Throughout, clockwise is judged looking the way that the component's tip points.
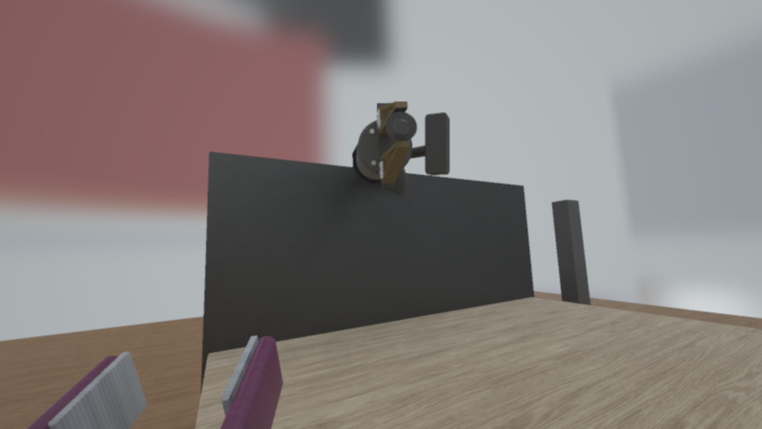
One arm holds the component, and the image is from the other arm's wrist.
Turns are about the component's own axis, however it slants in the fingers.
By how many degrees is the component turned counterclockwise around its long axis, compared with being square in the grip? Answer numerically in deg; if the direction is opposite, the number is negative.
18.8
